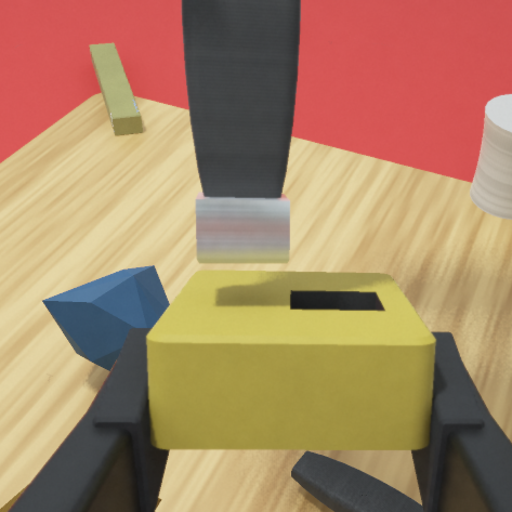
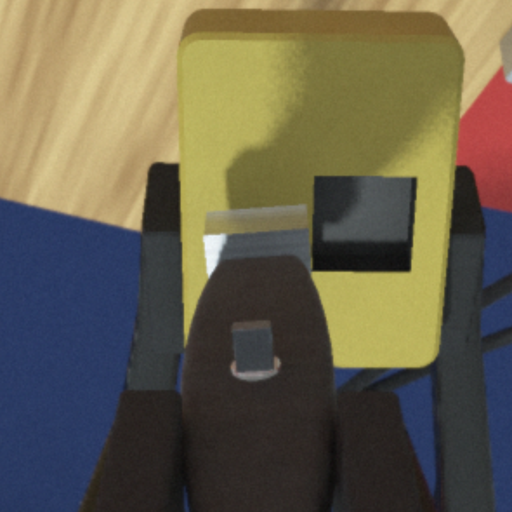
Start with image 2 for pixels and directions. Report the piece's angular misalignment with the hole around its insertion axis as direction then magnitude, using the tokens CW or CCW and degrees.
CCW 5.0

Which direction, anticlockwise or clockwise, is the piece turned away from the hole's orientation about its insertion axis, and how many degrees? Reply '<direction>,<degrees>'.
anticlockwise,5.0

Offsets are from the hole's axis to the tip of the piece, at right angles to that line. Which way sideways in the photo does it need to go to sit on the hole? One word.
right

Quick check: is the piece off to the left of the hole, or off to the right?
It's off to the left.

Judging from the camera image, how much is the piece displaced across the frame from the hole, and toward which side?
15.1 mm toward the left
